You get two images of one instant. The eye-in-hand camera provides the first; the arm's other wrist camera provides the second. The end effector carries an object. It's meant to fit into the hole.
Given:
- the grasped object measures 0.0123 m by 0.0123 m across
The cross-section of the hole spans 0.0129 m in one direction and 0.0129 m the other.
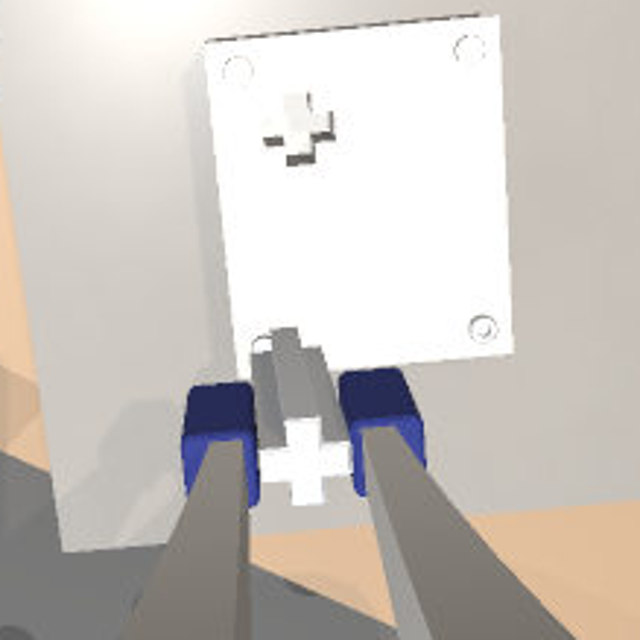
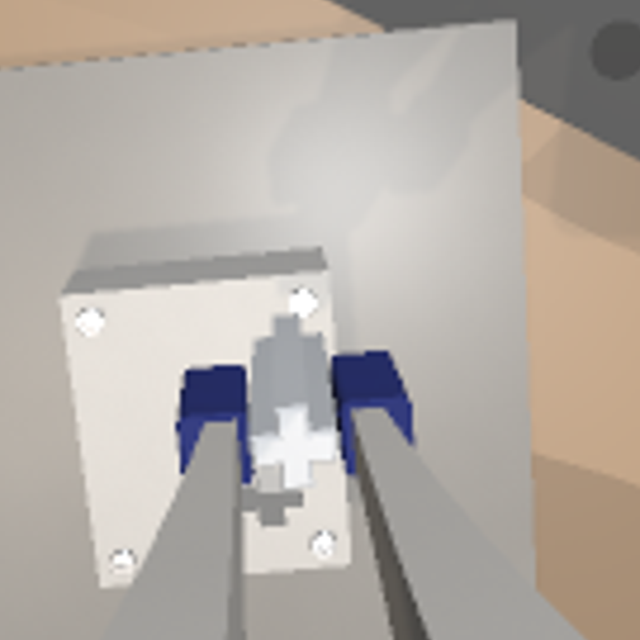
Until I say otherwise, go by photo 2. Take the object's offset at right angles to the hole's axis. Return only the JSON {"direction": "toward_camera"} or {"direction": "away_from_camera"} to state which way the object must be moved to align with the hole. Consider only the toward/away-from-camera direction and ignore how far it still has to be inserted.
{"direction": "away_from_camera"}
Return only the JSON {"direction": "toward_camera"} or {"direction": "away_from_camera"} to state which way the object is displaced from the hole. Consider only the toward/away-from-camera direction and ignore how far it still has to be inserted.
{"direction": "toward_camera"}
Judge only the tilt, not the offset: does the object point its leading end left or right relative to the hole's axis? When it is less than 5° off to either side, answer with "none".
none
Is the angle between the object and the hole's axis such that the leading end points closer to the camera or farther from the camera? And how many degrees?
0°
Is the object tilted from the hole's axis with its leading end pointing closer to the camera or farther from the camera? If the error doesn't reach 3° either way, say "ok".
ok
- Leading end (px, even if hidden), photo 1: [286, 361]
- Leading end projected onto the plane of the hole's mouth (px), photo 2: [285, 317]
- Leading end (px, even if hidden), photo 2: [289, 347]
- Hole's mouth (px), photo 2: [270, 497]
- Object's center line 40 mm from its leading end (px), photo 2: [293, 429]
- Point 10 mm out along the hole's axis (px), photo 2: [271, 518]
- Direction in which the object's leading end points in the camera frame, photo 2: [0.01, -0.26, 0.97]
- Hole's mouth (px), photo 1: [298, 129]
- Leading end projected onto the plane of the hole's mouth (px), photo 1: [282, 331]
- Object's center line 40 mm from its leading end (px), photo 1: [302, 442]
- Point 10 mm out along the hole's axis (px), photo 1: [301, 135]
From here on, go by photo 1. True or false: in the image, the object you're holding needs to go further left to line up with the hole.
False
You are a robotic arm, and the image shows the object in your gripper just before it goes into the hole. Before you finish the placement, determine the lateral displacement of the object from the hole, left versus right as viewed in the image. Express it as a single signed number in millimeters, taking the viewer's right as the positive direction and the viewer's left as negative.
-2.7 mm
